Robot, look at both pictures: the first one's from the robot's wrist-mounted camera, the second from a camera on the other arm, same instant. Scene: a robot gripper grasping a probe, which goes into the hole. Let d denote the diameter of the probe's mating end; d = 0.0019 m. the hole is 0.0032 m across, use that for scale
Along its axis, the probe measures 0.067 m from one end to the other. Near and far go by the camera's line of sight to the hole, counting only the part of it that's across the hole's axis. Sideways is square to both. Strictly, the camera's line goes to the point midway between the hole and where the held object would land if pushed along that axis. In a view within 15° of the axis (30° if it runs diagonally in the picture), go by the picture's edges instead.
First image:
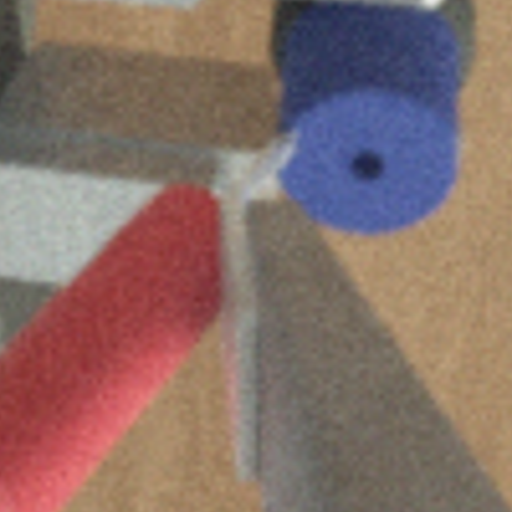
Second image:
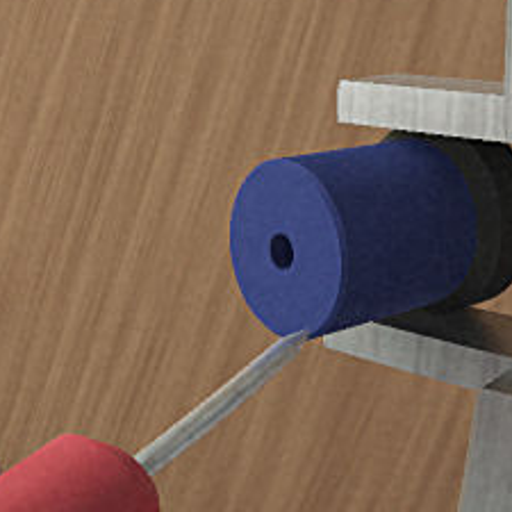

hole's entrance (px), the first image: (366, 166)
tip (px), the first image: (295, 131)
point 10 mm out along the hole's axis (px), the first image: (362, 240)
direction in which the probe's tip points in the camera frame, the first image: [0.41, -0.41, 0.81]
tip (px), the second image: (308, 329)
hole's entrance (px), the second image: (281, 251)
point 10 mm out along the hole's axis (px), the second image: (179, 271)
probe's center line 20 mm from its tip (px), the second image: (136, 472)
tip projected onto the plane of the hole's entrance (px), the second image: (323, 325)
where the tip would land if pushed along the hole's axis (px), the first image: (295, 121)
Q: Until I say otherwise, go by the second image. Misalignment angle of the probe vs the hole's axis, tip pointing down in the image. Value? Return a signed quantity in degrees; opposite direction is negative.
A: -19
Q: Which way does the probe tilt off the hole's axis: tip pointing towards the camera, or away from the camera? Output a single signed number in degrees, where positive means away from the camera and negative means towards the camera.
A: 9
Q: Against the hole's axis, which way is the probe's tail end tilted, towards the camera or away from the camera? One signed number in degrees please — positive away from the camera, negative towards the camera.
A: -9
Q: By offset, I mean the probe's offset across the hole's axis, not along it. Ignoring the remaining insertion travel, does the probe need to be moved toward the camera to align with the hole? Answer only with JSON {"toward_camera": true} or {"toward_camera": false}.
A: {"toward_camera": false}
